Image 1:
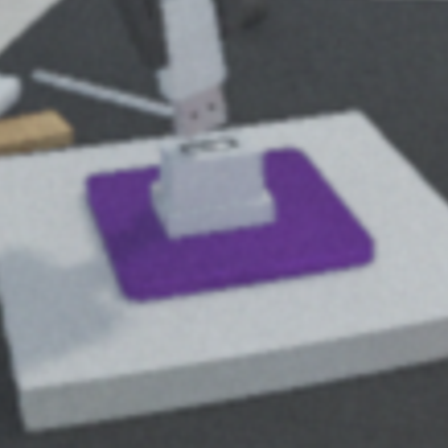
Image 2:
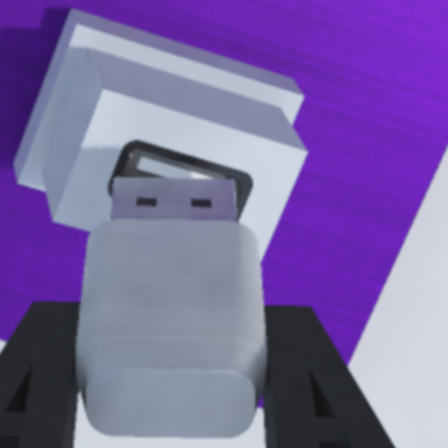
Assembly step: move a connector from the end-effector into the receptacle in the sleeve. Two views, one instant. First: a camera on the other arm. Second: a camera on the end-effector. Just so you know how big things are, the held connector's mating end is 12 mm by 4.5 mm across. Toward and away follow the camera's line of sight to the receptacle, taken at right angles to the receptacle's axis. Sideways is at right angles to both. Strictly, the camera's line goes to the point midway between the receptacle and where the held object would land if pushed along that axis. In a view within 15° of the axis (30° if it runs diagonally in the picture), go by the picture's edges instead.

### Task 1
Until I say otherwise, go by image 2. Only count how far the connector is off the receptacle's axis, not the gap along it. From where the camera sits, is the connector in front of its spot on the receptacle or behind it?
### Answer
in front
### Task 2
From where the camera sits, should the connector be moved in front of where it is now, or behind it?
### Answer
behind
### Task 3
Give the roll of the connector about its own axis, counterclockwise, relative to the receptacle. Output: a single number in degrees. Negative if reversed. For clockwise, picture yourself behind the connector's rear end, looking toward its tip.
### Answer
20.4
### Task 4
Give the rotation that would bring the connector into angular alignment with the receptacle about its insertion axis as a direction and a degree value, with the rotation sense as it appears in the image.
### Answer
clockwise 20.4 deg
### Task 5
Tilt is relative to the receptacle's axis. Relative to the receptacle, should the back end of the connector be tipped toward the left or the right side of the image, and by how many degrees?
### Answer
Toward the right side, 9.9 degrees
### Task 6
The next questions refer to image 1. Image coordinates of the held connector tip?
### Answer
(201, 128)
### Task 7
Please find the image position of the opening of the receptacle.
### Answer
(209, 145)
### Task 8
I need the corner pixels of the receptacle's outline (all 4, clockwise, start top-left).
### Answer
(182, 145), (231, 138), (236, 146), (186, 153)
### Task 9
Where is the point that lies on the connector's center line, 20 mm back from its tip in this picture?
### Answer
(188, 57)
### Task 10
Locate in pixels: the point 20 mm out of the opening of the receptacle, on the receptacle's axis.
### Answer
(206, 70)
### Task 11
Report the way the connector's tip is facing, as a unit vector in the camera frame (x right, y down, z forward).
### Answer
[0.13, 0.91, 0.40]
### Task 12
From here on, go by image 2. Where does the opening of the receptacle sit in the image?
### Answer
(180, 186)
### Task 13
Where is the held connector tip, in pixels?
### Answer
(174, 197)
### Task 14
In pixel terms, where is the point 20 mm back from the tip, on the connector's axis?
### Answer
(172, 296)
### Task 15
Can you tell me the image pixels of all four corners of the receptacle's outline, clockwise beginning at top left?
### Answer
(132, 147), (245, 181), (227, 223), (115, 191)
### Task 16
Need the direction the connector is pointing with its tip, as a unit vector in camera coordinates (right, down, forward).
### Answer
[0.01, -0.43, 0.90]
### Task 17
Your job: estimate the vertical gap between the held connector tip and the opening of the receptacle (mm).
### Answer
4.9 mm
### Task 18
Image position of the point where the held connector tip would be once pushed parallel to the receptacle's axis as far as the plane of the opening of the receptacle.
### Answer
(166, 178)
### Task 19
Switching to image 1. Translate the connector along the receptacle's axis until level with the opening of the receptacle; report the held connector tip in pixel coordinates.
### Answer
(202, 146)
